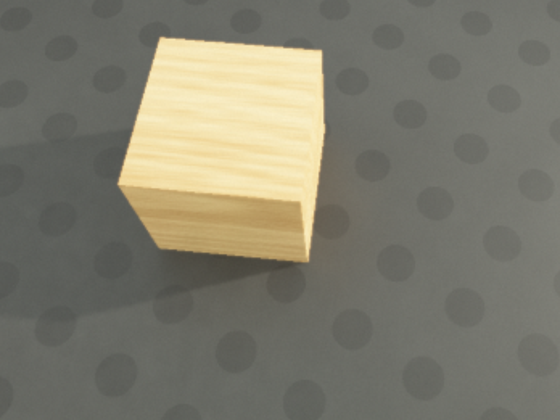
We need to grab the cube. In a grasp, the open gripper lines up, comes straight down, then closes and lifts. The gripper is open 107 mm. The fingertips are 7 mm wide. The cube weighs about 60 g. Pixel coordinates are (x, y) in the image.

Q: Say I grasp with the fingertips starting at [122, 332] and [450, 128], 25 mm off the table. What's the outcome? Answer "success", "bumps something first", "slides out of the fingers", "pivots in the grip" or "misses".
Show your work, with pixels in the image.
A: Way in: clear.
The fingers overlap it by 21 mm from their tips.
They meet a corner or a slope.
That's too steep for friction to hold.
Answer: slides out of the fingers
